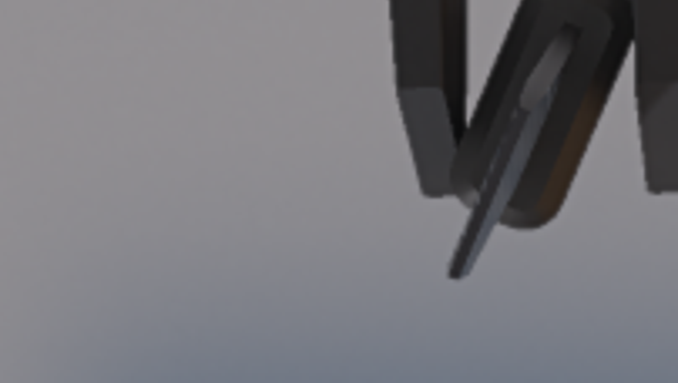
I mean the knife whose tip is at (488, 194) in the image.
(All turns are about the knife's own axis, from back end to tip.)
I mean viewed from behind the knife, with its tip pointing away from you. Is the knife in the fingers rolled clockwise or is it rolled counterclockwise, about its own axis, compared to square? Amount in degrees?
counterclockwise, 24.6°

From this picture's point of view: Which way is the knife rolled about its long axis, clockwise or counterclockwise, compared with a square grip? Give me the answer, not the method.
clockwise
